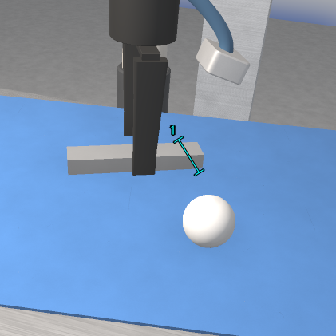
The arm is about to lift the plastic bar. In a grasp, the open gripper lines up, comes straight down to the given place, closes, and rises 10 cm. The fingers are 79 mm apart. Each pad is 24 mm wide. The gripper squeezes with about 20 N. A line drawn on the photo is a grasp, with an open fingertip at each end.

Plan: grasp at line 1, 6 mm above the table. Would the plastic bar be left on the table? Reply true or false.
false
